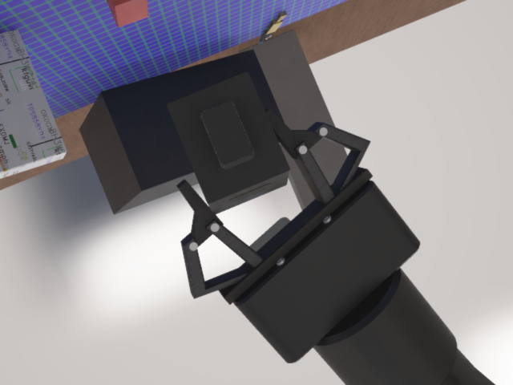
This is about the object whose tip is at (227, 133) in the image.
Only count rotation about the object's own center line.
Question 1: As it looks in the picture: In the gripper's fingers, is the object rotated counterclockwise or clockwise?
clockwise
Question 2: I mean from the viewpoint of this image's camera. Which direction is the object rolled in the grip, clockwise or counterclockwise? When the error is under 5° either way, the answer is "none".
clockwise
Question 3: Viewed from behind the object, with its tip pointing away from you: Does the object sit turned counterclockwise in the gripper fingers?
yes
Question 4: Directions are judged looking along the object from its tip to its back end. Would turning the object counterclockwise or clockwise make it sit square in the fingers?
counterclockwise
